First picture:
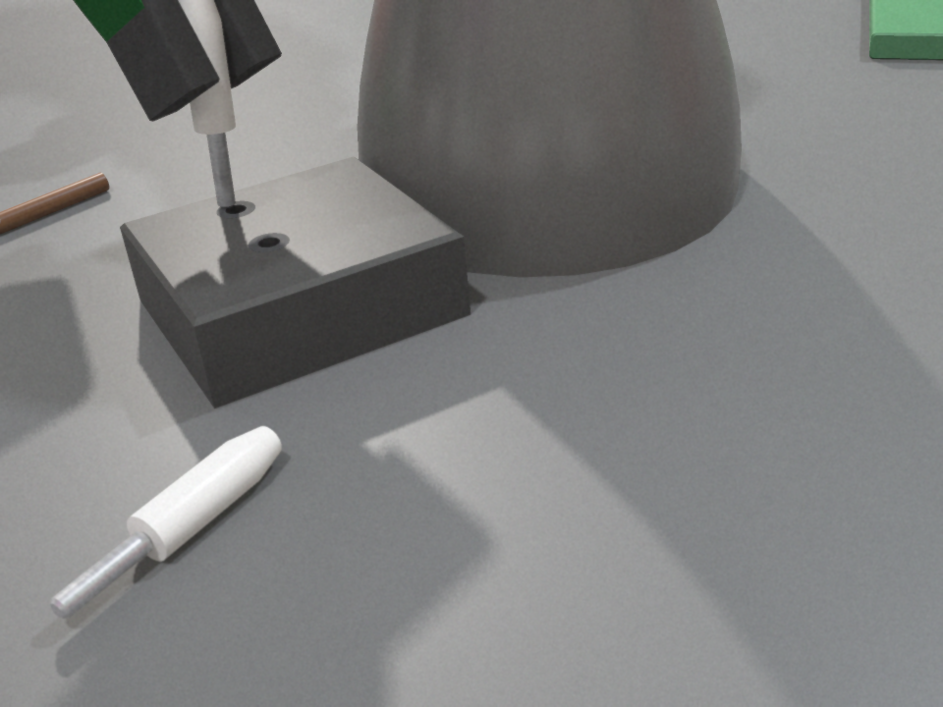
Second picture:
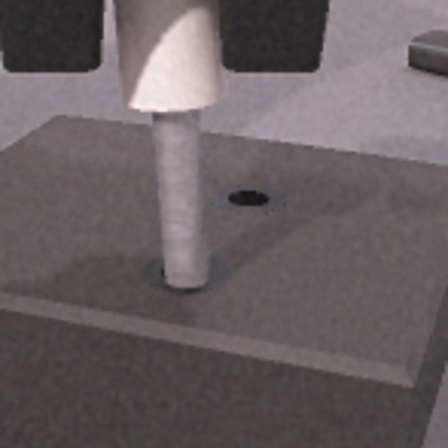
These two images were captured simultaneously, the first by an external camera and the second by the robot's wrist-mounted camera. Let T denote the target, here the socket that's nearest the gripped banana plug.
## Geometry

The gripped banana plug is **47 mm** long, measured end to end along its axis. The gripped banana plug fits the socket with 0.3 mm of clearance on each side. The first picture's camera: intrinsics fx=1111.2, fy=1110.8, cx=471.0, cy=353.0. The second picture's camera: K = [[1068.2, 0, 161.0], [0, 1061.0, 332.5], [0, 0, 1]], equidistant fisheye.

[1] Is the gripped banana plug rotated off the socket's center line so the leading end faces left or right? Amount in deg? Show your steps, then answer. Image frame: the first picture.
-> Leading end at (226,205)
30 mm back along its center line: (206,72)
If it were straight, that would be at (198,74)
The difference has a component of 8.6 px right
At about 4.89 px/mm, that's 8.6 / 4.89 = 1.8 mm
Its rear end leans asin(1.8 / 30) = 3° that way, so its leading end points left
=> Left, 3 degrees
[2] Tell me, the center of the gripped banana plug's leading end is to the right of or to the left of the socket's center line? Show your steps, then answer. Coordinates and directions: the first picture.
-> Leading end at (226,205), socket at (236,209)
Gap along the axis ≈ 0.3 mm
Pushed straight in, it lands at (227,207)
Its miss has a component of 8.1 px left
Scale that way ≈ 4.59 px/mm
Offset = 8.1 / 4.59 = 1.8 mm
=> Left
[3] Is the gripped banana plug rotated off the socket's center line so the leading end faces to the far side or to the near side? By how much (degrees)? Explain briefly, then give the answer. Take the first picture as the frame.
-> If it were straight, the gripped banana plug would be seen about 66° from end-on
It's seen about 69° from end-on
Its rear end leans 69 - 66 = 3° to the far side, so its leading end points to the near side
=> Near side, 3 degrees
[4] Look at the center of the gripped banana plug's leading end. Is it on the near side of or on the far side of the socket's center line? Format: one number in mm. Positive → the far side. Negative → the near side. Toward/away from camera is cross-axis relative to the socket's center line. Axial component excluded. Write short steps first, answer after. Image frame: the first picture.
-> The first picture: leading end at (226,205), socket at (236,209)
The second picture: leading end at (187,283), socket at (186,272)
Let g be the gap along the axis, d the offset away from the first picture's camera, and s the offset to the right in the first picture
s ≈ -1.8 mm
In the first picture it looks 1.1 mm out along the axis: 0.91 g + 0.41 d = 1.1
In the second picture it looks -1.0 mm out along the axis: 0.9 g - 0.36 d + 0.25 s = -1.0
Solving: g = 0.2 mm, d = 2.1 mm
=> 2.1
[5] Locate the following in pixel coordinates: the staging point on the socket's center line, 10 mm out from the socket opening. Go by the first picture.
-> (227,167)
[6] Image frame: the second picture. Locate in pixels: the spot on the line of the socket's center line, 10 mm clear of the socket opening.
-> (187,173)
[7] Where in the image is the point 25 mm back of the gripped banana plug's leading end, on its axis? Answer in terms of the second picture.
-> (168,15)
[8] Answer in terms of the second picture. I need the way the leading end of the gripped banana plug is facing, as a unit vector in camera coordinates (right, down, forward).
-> [0.07, 0.87, 0.49]
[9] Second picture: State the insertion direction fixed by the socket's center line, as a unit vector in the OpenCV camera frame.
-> [0.00, 0.87, 0.49]
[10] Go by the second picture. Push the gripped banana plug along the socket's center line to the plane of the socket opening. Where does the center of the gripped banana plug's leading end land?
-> (187,286)
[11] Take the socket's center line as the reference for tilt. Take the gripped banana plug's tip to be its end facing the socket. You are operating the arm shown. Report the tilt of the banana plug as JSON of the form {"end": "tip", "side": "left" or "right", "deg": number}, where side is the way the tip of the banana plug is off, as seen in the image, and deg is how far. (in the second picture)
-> {"end": "tip", "side": "right", "deg": 4}
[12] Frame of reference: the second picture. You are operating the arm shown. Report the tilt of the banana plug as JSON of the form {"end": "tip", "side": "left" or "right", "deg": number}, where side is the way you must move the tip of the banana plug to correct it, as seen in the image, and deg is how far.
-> {"end": "tip", "side": "left", "deg": 4}
